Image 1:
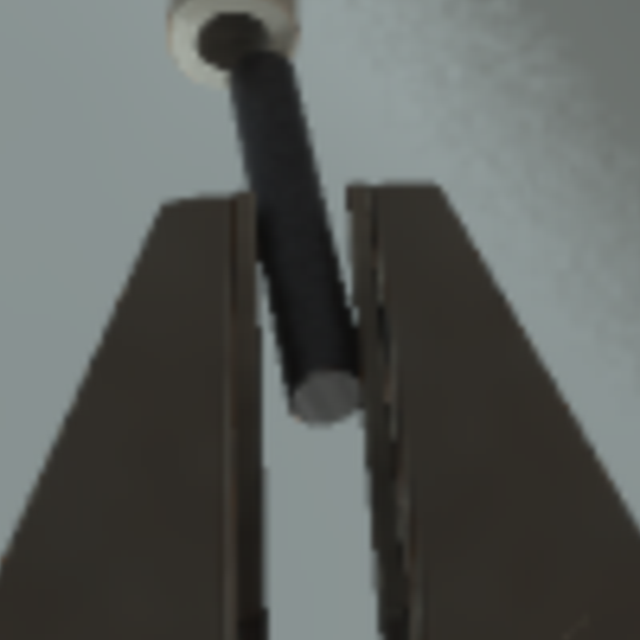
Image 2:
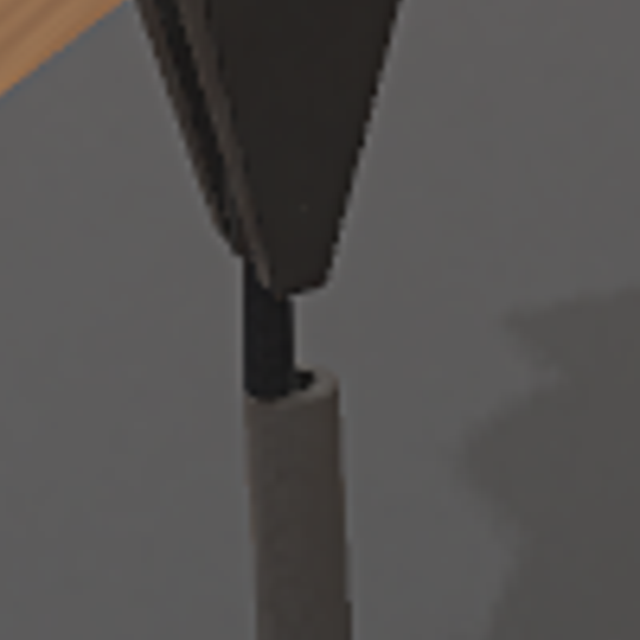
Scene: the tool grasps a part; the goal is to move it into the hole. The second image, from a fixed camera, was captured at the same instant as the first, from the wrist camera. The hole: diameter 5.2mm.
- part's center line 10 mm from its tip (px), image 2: [267, 296]
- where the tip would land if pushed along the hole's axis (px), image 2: [269, 393]
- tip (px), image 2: [269, 389]
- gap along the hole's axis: 0.0004 m
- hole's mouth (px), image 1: [233, 41]
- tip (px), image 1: [261, 75]
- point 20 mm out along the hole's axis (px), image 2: [279, 183]
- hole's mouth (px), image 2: [290, 380]
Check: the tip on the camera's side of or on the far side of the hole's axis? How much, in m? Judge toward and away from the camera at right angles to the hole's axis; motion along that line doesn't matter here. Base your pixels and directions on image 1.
0.0027 m to the far side
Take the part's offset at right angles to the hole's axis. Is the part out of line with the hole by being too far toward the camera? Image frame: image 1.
No
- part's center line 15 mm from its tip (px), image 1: [293, 229]
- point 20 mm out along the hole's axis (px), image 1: [235, 256]
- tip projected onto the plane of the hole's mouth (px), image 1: [261, 71]
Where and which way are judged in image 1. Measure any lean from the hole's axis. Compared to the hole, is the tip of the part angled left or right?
Left.
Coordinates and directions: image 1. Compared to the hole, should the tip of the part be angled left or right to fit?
Right.
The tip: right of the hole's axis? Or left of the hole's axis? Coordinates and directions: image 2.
left
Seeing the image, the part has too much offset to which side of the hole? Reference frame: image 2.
The left
